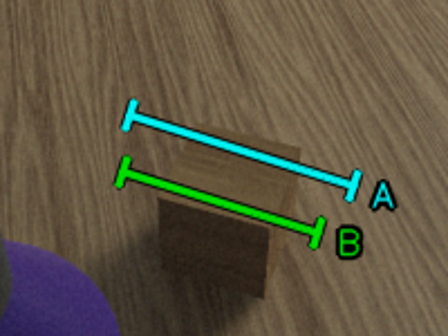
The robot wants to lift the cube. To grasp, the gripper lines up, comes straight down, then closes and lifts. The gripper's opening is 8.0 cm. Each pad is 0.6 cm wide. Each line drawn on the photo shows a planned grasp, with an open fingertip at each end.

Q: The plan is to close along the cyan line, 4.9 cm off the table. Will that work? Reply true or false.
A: false
